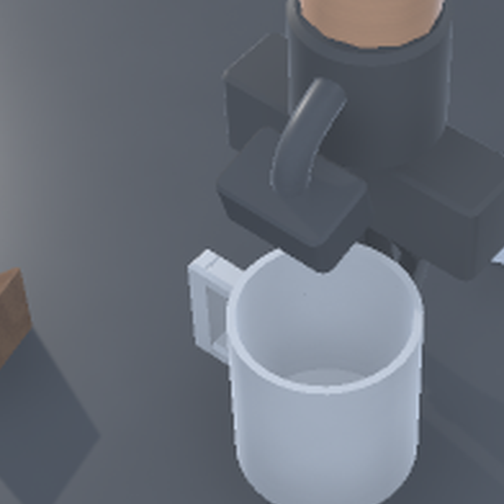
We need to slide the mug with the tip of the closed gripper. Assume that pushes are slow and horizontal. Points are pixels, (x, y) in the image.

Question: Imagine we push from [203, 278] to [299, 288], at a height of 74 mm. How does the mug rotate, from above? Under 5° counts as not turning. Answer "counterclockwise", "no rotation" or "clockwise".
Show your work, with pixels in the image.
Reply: In the image, it goes mostly right.
The center of mass is at [314, 381]. Projected to the push's height, it's at [312, 323].
The push's line passes above the center of mass.
Pushing right, above the center of mass, turns it clockwise.
Answer: clockwise
